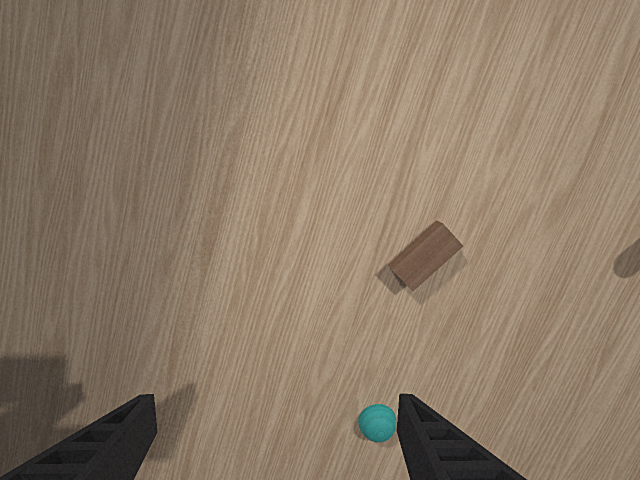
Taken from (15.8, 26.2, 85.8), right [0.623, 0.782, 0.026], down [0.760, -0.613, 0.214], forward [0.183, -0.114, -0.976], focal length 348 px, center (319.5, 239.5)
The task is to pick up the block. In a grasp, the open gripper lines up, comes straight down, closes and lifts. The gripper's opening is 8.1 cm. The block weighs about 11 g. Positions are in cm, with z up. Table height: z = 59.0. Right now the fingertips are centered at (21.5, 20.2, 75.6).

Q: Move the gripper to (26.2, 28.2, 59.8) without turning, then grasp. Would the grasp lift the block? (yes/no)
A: yes

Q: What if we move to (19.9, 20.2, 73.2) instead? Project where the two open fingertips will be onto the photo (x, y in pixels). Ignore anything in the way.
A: (153, 344) and (360, 344)

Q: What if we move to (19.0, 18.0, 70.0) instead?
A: (134, 323) and (303, 324)

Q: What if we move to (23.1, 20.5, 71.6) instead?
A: (224, 371) and (403, 371)

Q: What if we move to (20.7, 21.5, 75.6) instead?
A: (167, 374) and (415, 374)
